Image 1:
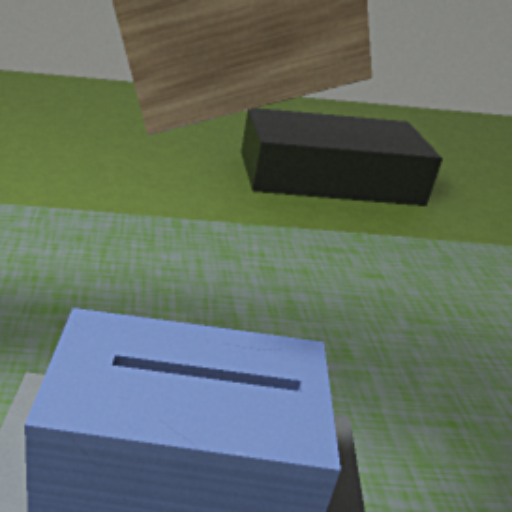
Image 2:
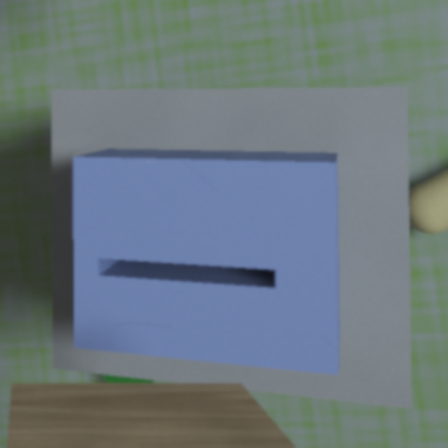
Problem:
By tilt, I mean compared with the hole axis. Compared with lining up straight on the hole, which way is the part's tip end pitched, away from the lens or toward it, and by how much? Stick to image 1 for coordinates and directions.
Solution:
Away from the lens, 4°
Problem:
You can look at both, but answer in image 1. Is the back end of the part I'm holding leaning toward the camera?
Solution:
Yes.
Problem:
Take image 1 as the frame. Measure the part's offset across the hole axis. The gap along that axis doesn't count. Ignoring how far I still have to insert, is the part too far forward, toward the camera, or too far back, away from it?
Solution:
It's too far back.
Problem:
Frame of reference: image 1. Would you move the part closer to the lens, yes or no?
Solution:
Yes
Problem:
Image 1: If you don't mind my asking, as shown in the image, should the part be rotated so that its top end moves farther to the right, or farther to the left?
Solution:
Its top end should move 20° farther to the right.
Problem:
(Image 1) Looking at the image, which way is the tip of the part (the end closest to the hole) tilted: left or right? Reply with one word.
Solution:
right
